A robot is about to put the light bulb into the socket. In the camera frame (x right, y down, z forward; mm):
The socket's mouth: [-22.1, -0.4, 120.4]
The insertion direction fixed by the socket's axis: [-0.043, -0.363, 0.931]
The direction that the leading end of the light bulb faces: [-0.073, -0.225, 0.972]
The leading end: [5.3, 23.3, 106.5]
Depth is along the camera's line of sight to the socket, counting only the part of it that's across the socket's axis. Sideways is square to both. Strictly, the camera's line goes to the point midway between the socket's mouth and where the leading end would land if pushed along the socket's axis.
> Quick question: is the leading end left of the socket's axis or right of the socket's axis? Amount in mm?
Right, 27.6 mm
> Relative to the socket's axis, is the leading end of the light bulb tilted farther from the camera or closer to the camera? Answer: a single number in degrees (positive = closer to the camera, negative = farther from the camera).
-8
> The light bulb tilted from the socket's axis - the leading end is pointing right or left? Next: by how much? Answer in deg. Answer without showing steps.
Left, 1 deg
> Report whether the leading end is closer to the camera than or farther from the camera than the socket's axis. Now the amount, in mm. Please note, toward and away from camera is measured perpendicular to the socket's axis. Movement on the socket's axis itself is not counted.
Farther, 15.0 mm
